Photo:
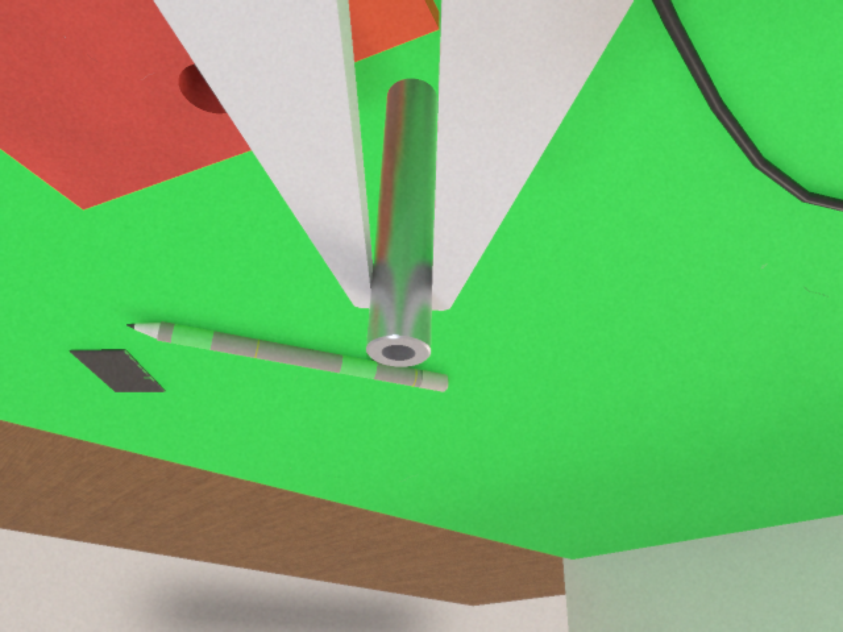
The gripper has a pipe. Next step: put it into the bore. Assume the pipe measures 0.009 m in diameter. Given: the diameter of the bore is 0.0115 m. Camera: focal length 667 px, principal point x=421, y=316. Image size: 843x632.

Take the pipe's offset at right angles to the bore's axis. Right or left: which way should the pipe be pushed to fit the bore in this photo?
It should be pushed to the left.
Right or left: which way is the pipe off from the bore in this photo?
It's off to the right.
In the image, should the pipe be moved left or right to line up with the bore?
Left
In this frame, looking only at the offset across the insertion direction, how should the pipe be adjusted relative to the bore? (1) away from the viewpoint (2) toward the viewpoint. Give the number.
1
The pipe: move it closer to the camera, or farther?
Farther
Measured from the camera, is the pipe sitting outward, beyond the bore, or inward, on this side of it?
Inward
